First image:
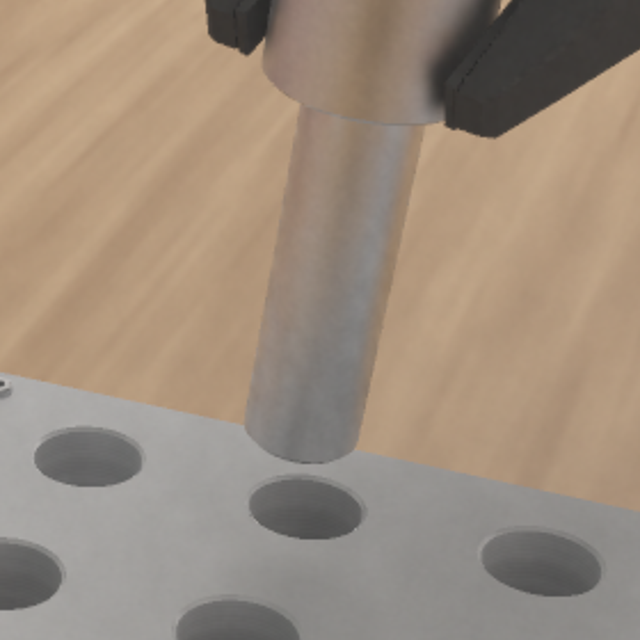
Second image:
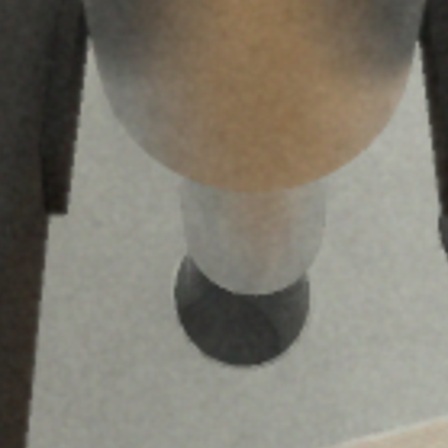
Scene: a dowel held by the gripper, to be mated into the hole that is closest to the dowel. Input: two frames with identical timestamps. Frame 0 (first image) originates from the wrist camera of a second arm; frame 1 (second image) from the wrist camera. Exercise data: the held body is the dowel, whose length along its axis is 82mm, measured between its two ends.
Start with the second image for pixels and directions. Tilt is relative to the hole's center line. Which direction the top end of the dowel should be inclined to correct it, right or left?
It should be inclined to the right.
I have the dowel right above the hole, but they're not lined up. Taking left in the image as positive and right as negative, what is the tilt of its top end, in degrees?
5°
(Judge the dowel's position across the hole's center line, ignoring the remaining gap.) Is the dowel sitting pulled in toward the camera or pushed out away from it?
Pushed out away from the camera, 3.1 mm.
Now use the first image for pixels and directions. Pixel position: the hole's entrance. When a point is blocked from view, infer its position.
(305, 506)
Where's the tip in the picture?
(299, 435)
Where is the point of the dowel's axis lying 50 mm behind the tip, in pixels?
(378, 35)
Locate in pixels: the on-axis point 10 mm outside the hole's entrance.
(313, 434)
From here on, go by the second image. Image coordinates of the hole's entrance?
(242, 291)
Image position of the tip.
(253, 223)
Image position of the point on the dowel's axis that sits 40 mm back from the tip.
(253, 60)
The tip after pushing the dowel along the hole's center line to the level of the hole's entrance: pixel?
(243, 257)
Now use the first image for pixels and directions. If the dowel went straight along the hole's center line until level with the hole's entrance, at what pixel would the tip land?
(291, 517)
